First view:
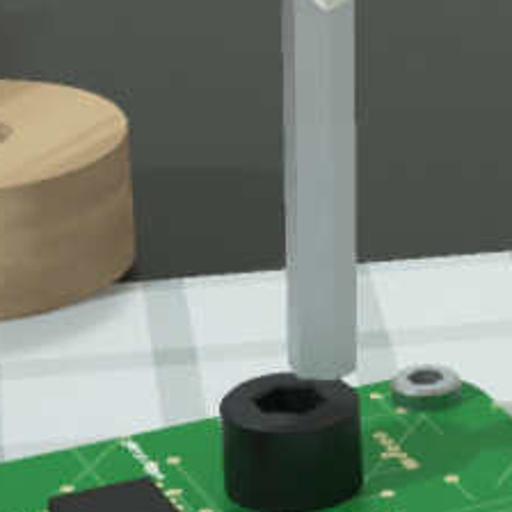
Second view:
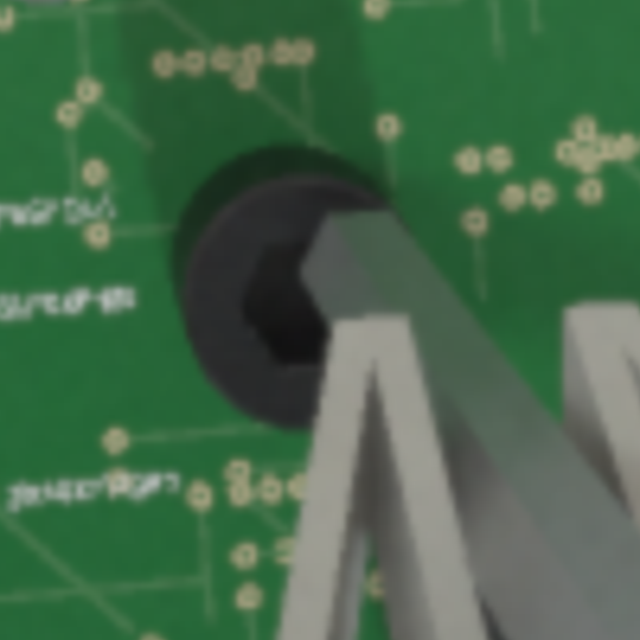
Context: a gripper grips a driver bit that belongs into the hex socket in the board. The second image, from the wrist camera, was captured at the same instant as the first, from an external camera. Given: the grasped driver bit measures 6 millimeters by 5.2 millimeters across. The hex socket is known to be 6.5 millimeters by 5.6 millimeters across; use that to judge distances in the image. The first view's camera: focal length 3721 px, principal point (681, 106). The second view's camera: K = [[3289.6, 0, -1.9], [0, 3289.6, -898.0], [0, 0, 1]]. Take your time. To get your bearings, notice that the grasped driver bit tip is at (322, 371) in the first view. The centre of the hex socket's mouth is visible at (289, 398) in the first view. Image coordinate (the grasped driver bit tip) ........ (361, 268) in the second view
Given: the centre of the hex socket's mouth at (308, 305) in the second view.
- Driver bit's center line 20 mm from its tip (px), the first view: (319, 154)
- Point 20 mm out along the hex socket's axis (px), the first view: (278, 184)
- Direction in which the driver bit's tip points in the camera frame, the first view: [-0.02, 0.94, 0.33]
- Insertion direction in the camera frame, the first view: [0.01, 0.94, 0.35]
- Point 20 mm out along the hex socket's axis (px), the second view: (364, 418)
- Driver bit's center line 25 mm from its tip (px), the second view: (441, 388)
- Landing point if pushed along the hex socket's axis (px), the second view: (353, 253)
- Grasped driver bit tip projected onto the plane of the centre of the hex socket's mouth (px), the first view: (323, 403)
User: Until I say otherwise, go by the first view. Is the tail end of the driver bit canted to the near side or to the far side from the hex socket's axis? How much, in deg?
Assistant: Far side, 1 deg
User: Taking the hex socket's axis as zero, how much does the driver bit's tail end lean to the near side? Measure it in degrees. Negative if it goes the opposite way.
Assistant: -1
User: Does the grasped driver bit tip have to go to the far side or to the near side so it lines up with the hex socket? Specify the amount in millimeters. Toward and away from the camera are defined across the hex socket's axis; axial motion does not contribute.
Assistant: Far side, 1.5 mm
